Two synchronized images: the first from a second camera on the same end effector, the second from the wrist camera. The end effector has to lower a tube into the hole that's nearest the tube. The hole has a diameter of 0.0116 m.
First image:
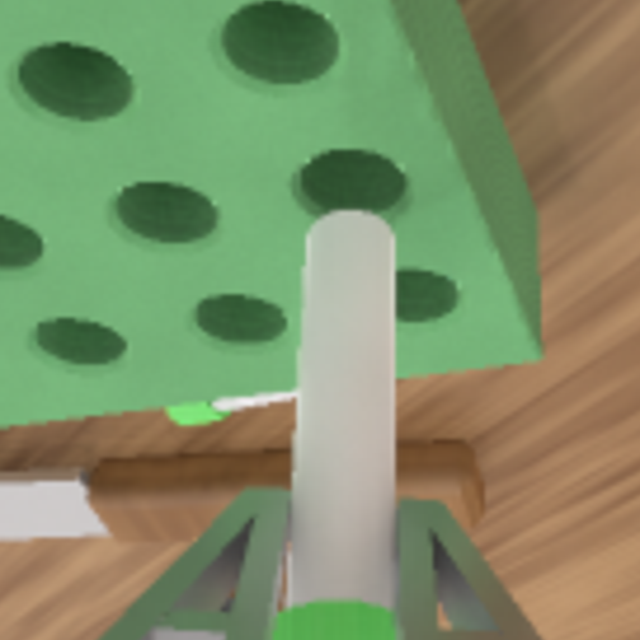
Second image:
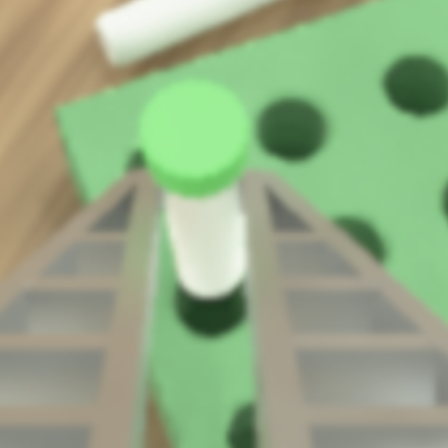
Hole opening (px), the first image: (352, 189)
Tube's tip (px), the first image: (351, 234)
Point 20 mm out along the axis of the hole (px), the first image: (338, 349)
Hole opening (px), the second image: (211, 298)
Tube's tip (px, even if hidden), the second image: (210, 267)
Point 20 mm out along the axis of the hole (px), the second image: (212, 254)
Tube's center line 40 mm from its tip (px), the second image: (197, 160)
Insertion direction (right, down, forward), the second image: [0.00, 0.40, 0.92]
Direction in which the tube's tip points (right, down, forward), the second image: [0.04, 0.40, 0.92]
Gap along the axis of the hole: 3.1 mm
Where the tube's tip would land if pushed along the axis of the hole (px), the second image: (210, 273)
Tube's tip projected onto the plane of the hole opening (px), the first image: (353, 212)
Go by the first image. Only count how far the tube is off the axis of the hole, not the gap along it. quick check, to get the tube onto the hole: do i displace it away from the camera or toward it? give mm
toward the camera, 4.0 mm
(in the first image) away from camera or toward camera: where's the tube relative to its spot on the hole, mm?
away from camera, 4.0 mm
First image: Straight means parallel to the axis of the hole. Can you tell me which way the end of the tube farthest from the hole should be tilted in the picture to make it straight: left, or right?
Left
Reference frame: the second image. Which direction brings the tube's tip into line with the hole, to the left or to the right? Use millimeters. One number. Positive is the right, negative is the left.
0.3
